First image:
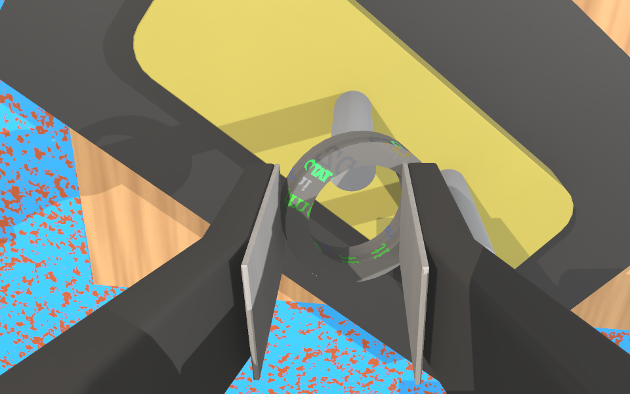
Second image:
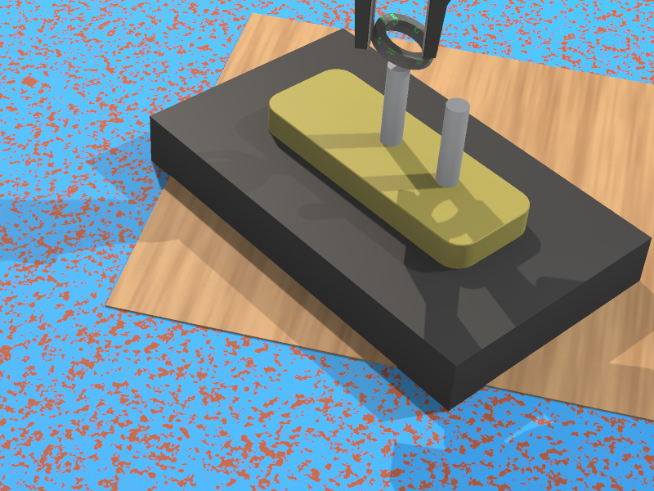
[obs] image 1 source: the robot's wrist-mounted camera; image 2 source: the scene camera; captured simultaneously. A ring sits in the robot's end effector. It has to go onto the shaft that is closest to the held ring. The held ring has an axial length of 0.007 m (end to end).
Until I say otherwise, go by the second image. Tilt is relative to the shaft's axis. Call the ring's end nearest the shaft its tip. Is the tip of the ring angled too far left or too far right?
Too far left
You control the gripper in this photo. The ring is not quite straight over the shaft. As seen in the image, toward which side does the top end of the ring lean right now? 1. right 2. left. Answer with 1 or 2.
1
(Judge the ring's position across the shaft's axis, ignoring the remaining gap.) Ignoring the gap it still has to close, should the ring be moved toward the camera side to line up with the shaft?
No
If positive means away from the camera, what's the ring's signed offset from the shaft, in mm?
-2.1 mm
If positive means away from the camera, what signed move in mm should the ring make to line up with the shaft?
+2.1 mm
